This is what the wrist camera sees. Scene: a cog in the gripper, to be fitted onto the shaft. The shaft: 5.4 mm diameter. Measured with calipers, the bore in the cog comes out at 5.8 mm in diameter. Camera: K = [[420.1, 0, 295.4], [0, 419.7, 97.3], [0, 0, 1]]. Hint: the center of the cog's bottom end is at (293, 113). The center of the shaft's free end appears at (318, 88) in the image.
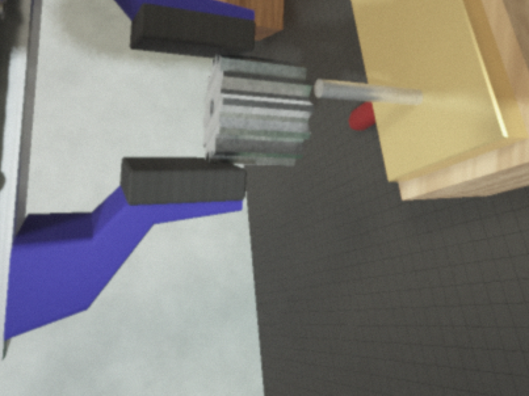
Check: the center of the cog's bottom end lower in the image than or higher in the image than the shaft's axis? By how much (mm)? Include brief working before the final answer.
Leading end at (293, 113), shaft at (318, 88)
Gap along the axis ≈ 8.2 mm
Pushed straight on, it lands at (318, 115)
Its miss has a component of 26.7 px down in the image
Scale that way ≈ 3.45 px/mm
Offset = 26.7 / 3.45 = 7.7 mm
Answer: 7.7 mm lower
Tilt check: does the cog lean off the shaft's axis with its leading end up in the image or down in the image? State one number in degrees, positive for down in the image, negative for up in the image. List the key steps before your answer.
Leading end at (293, 113)
20 mm back along its center line: (221, 108)
If it were straight, that would be at (223, 109)
The difference has a component of 1.4 px up in the image
At about 3.84 px/mm, that's 1.4 / 3.84 = 0.4 mm
Its rear end leans asin(0.4 / 20) = 1° that way, so its leading end points down in the image
Answer: +1
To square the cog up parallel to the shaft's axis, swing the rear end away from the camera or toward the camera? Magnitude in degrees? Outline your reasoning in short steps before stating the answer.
Leading end at (293, 113)
20 mm back along its center line: (221, 108)
If it were straight, that would be at (223, 109)
The difference has a component of 2.4 px away from the camera
At about 1.12 px/mm, that's 2.4 / 1.12 = 2.1 mm
Its rear end leans asin(2.1 / 20) = 6° that way, so its leading end points toward the camera
Answer: 6° toward
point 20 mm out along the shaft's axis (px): (254, 82)
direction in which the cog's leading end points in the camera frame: [0.93, 0.09, 0.35]
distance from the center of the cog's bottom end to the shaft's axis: 7.8 mm
